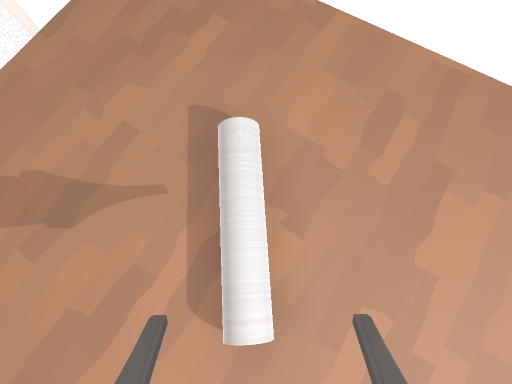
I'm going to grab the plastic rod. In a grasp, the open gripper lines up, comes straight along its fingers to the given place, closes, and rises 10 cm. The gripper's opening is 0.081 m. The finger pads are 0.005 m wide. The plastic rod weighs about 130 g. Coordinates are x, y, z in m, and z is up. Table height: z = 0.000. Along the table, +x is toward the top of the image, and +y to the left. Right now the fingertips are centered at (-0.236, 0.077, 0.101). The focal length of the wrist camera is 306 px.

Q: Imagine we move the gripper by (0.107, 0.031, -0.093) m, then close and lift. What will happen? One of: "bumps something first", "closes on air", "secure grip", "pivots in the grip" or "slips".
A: secure grip
